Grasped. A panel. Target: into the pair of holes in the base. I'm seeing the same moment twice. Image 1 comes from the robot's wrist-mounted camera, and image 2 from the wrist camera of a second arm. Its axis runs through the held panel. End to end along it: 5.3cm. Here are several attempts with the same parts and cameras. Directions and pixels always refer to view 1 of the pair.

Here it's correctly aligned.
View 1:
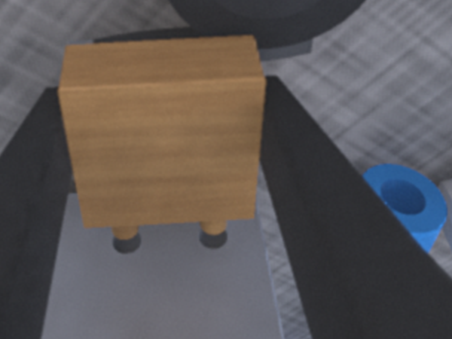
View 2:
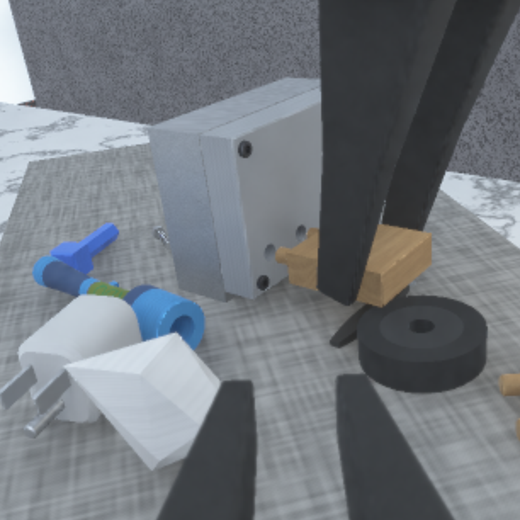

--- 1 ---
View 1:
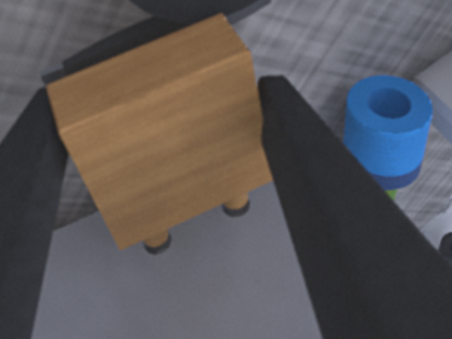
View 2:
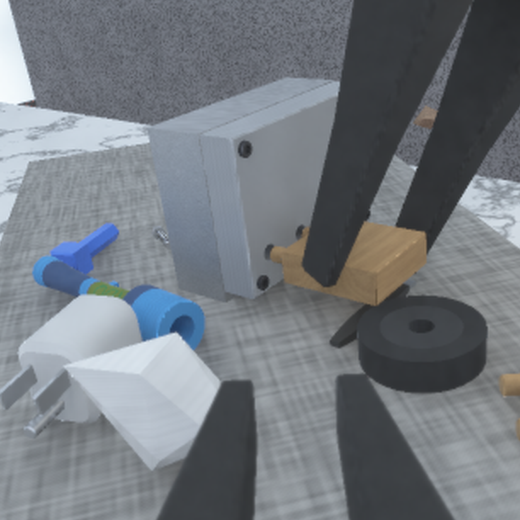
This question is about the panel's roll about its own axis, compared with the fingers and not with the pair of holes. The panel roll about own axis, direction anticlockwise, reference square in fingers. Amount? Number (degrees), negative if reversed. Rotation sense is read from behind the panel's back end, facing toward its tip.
+17

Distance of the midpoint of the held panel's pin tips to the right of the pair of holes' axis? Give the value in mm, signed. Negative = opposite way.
0

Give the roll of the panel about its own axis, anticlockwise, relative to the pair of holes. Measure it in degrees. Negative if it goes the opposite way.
0
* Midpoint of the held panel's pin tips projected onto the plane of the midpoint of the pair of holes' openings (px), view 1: (197, 222)

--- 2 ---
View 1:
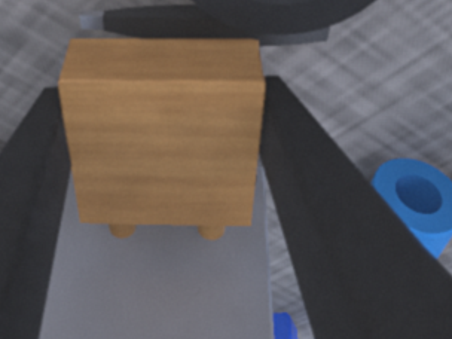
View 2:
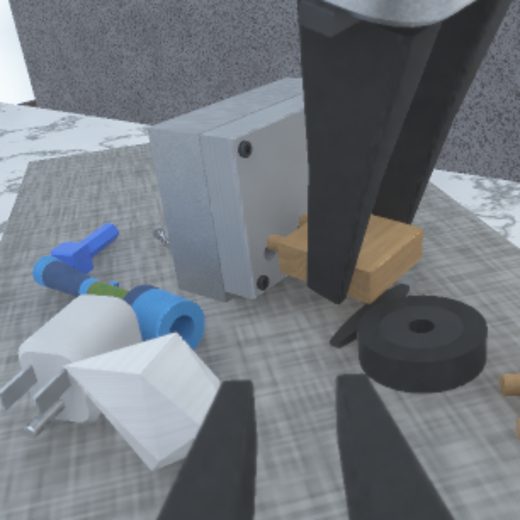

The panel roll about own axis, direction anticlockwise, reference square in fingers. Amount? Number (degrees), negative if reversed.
-4

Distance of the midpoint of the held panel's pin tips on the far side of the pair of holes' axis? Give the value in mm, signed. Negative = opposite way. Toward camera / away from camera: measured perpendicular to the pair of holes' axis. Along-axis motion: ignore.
-5

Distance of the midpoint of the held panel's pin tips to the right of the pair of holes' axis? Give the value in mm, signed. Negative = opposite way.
-2

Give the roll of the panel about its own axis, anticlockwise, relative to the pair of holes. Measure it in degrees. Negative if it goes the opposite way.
+3
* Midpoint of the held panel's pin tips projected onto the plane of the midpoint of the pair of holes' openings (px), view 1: (166, 230)

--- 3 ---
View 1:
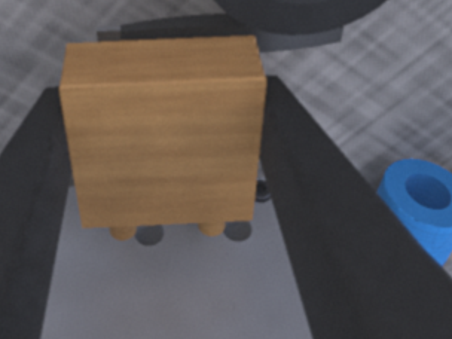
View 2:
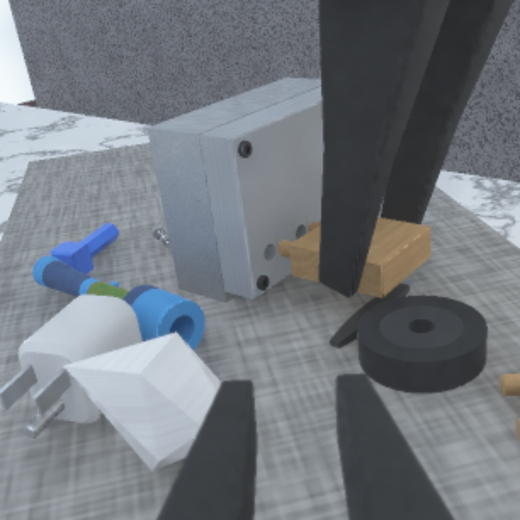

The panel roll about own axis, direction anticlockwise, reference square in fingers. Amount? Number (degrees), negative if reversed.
0

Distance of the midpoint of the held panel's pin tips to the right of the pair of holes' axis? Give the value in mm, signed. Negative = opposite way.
-6

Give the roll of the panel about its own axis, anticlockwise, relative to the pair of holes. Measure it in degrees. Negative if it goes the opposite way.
0
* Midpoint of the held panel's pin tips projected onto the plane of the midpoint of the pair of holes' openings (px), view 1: (167, 230)
